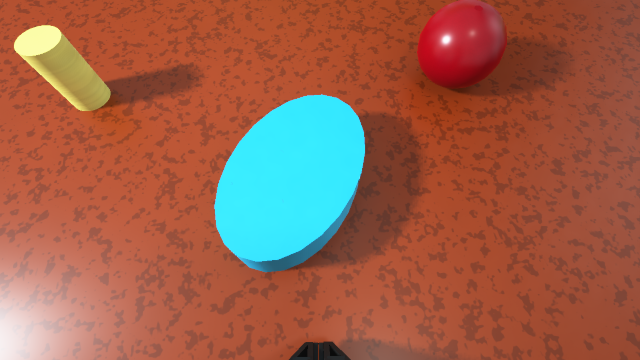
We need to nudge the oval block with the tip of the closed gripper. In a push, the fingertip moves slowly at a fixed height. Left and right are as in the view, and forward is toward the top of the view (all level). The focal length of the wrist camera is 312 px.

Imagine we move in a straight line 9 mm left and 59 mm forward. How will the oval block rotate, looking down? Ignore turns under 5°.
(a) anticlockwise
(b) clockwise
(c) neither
c
